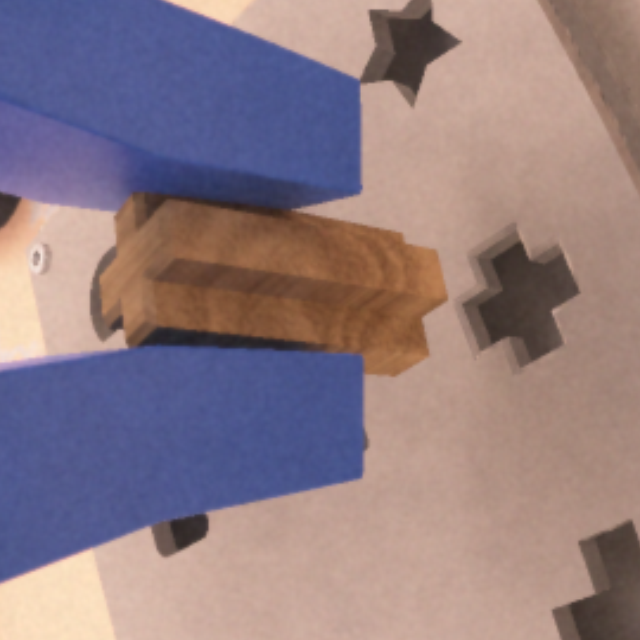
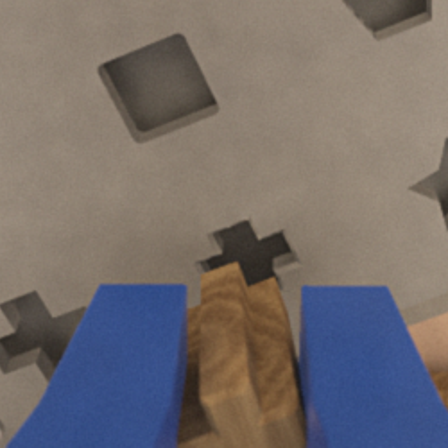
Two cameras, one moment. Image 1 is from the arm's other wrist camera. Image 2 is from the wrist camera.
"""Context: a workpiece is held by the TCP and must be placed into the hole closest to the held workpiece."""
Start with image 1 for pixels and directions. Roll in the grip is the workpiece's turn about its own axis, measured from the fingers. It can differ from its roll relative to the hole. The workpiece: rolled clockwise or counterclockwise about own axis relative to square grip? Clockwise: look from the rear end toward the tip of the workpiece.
counterclockwise

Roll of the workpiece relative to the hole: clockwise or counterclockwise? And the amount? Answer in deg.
clockwise, 4°

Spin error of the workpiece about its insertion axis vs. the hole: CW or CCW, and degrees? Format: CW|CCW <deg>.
CW 4

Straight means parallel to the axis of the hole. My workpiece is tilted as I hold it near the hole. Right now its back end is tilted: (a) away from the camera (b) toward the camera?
a

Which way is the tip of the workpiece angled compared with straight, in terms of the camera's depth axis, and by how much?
Toward the camera, 12°

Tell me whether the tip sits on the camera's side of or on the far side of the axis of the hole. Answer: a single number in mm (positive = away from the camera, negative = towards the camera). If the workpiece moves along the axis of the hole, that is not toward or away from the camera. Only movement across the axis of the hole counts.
3.1

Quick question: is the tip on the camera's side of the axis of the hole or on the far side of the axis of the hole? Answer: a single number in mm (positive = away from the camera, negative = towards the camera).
3.1

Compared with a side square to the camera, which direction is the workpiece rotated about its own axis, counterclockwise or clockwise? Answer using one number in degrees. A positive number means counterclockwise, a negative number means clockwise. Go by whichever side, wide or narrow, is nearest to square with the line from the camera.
31

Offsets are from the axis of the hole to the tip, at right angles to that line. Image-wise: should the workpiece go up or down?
Up

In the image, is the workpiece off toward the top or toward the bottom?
Bottom
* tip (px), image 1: [404, 305]
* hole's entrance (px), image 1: [515, 298]
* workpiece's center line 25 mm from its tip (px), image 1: [164, 270]
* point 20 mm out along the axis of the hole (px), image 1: [393, 277]
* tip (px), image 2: [235, 308]
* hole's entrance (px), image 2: [248, 264]
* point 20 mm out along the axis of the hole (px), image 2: [248, 361]
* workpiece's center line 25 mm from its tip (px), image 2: [244, 429]
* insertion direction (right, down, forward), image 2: [-0.02, -0.32, 0.95]
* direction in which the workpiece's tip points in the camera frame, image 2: [-0.08, -0.13, 0.99]
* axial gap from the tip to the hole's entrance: 14.1 mm
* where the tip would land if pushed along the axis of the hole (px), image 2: [236, 244]
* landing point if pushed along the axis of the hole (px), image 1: [488, 316]
